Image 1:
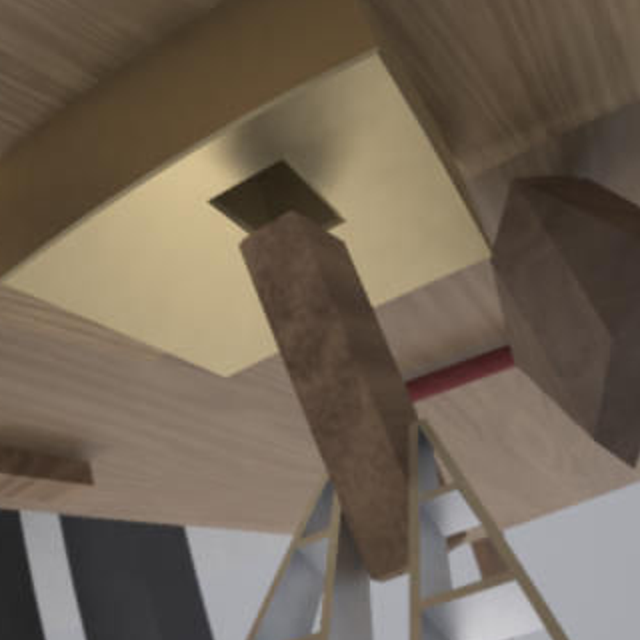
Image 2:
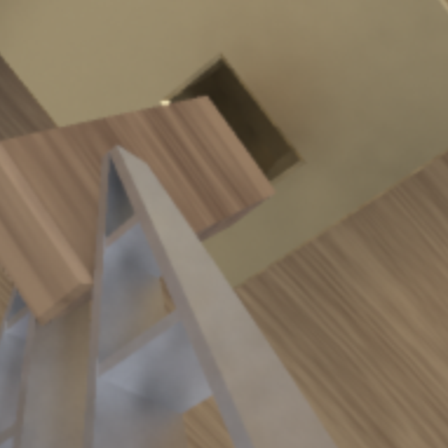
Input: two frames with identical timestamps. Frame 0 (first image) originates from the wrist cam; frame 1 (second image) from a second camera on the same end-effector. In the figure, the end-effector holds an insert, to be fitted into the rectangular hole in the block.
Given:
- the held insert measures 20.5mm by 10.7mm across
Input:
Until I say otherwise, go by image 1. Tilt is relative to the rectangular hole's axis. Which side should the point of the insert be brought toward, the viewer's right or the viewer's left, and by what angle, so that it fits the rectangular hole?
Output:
The viewer's right, 5°

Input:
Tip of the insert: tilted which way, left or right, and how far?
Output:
5° to the left

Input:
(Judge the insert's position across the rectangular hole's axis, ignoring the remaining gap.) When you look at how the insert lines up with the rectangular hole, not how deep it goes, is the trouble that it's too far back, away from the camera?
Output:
No

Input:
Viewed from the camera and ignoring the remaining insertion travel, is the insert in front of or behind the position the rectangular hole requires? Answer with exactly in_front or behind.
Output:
in_front

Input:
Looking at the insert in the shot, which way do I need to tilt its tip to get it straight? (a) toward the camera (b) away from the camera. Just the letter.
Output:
b

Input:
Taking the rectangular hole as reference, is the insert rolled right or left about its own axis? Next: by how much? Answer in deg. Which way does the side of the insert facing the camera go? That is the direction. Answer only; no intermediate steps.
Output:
left, 2°

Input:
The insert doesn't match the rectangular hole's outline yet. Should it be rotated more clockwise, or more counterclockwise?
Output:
It should be rotated more clockwise.

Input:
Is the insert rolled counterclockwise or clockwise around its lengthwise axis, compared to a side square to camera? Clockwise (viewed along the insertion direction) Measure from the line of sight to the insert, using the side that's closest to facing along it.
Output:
counterclockwise

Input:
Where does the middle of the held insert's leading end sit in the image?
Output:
[292, 237]

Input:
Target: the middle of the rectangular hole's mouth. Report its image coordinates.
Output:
[280, 211]

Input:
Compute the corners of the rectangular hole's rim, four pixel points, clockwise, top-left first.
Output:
[213, 201], [283, 162], [341, 221], [278, 252]

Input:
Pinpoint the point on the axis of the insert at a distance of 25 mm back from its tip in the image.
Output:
[346, 370]

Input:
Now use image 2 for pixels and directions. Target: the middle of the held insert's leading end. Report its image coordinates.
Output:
[222, 160]

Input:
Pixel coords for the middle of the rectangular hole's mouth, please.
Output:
[232, 131]

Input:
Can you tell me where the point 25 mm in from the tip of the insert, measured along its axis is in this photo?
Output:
[152, 186]

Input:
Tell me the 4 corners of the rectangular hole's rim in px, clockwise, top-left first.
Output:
[166, 102], [219, 58], [299, 161], [243, 200]

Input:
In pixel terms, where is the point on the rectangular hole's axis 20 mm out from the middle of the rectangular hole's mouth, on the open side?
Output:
[197, 161]

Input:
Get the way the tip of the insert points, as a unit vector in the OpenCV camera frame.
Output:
[0.53, -0.27, 0.80]

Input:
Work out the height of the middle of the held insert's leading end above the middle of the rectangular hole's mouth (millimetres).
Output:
8.3 mm

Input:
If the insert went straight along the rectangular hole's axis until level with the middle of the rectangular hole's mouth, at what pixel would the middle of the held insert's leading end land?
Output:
[235, 147]

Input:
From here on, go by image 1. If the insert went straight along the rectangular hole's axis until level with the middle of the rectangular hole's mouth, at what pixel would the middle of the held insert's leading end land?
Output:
[281, 200]
